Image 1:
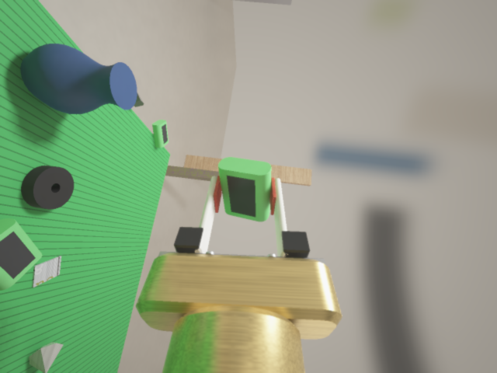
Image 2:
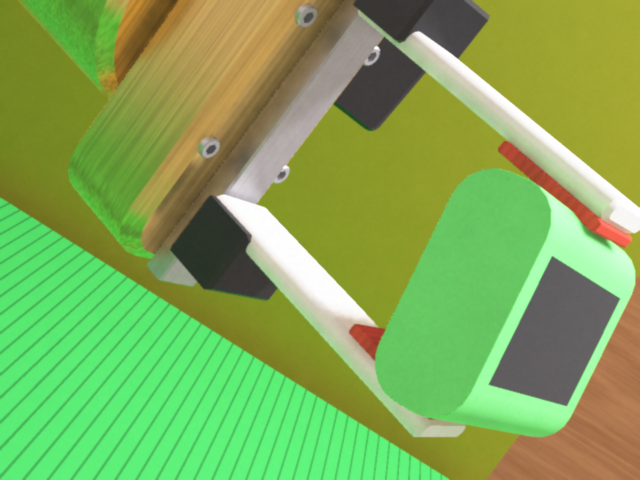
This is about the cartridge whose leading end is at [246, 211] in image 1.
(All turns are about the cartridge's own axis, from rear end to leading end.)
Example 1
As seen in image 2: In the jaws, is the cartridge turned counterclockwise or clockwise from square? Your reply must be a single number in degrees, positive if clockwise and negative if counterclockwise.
-17

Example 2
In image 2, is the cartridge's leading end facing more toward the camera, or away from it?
toward

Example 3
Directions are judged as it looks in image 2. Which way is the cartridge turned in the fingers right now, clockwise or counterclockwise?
counterclockwise
